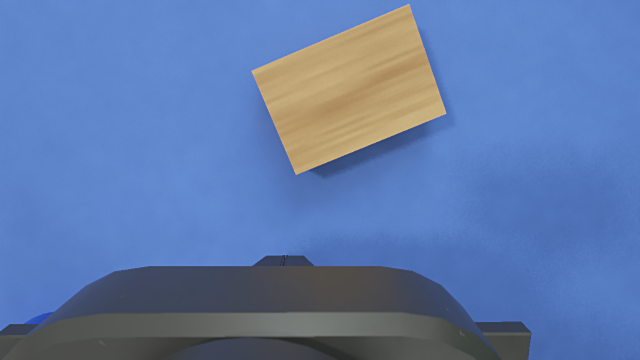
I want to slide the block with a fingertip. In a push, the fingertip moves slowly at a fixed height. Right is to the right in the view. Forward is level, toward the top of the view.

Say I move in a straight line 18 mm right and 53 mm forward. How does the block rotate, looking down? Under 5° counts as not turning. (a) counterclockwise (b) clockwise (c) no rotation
b

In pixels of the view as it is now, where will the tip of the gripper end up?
(327, 136)
